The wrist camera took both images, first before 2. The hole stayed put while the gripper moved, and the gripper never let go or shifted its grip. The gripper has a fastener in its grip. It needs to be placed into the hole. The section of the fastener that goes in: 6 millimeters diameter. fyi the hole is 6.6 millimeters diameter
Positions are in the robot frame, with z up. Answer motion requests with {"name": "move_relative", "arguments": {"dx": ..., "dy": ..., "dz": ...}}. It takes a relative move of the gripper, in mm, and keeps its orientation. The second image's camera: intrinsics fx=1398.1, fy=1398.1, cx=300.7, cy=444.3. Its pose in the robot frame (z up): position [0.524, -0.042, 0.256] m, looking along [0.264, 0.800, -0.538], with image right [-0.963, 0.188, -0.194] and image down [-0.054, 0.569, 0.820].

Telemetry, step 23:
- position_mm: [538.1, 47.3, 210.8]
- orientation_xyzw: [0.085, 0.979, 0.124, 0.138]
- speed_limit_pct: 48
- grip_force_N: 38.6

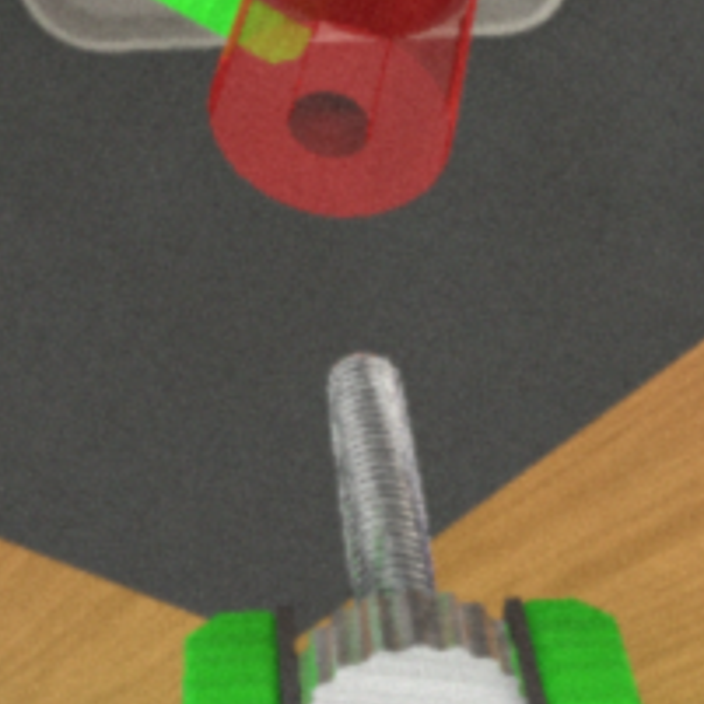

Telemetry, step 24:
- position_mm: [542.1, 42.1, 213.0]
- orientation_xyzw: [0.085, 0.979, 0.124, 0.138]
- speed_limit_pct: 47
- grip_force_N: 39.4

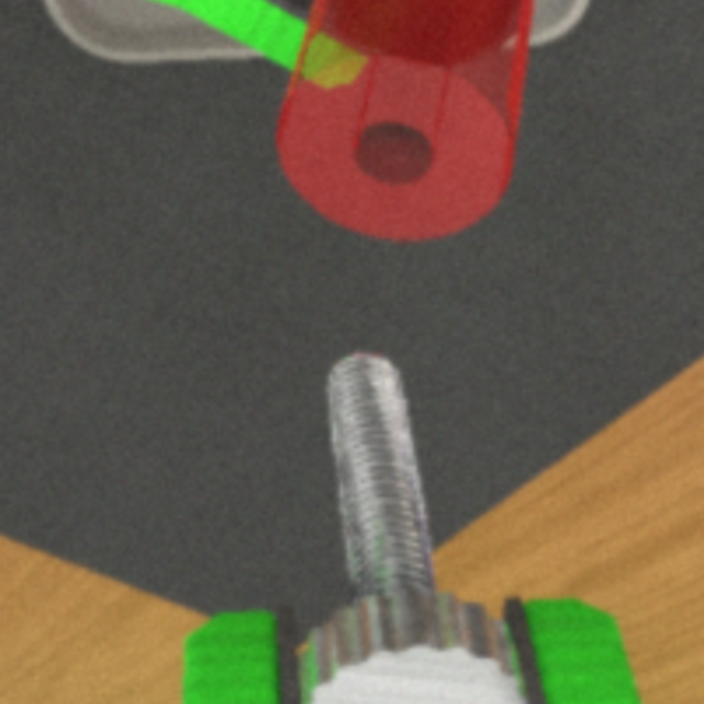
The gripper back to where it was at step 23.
{"name": "move_relative", "arguments": {"dx": -4.0, "dy": 5.2, "dz": -2.2}}

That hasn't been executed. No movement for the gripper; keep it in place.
{"name": "move_relative", "arguments": {"dx": 0.0, "dy": 0.0, "dz": 0.0}}

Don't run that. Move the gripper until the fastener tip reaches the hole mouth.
{"name": "move_relative", "arguments": {"dx": -1.6, "dy": -10.8, "dz": -14.8}}
